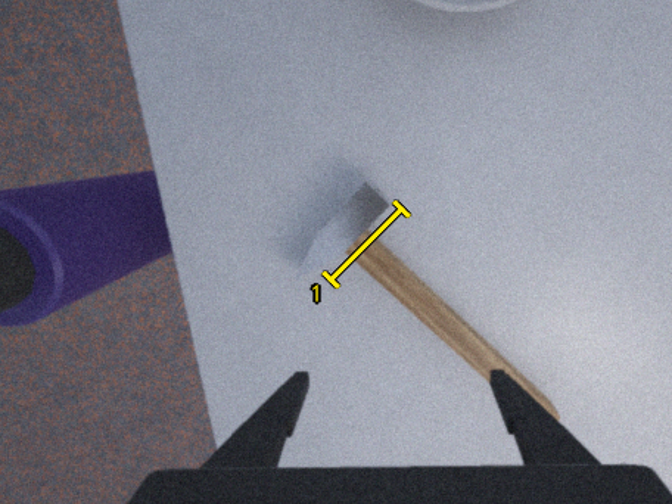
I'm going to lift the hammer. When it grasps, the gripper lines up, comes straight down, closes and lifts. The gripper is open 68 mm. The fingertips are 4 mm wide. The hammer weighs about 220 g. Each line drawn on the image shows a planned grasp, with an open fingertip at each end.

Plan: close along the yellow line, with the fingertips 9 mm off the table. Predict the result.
It's held firmly, and lifts cleanly.
